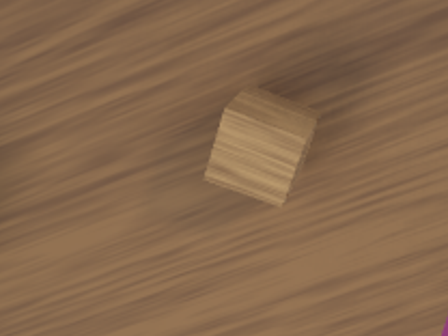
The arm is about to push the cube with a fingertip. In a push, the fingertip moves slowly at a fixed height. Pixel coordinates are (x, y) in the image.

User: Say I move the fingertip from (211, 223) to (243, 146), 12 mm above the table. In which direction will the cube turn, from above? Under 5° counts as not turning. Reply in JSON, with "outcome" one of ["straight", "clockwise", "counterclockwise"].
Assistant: {"outcome": "clockwise"}

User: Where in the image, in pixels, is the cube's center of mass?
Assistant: (264, 144)
